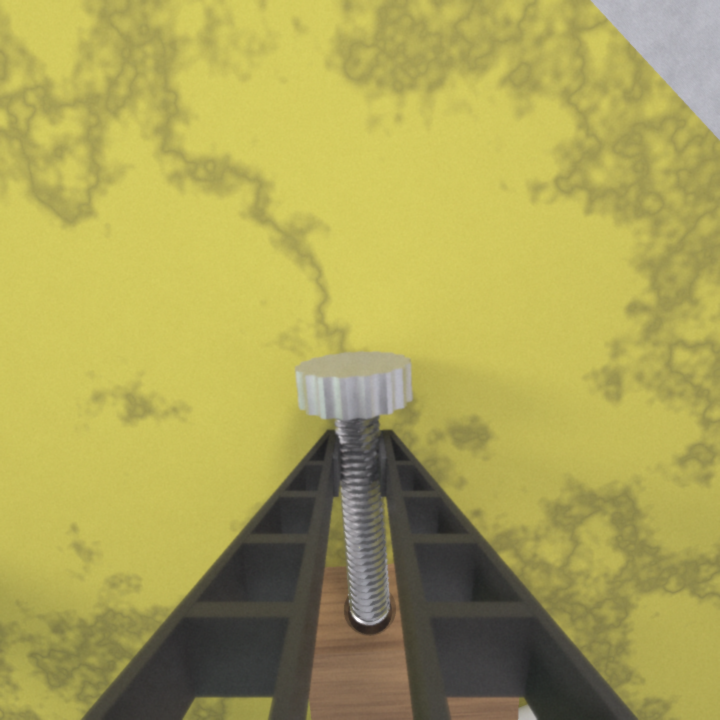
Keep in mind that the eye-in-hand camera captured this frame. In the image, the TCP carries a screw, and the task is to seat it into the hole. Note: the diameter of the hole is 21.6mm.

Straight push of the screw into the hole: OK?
Yes. It's lined up and straight, so guide it straight in.
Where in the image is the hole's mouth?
[369, 607]
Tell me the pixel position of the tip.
[369, 605]
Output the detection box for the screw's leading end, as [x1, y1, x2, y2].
[351, 588, 388, 625]
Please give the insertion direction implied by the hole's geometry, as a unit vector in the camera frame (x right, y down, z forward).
[0.06, 0.98, 0.18]
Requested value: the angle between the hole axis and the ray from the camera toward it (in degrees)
40
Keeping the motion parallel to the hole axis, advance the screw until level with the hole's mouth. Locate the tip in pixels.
[369, 608]
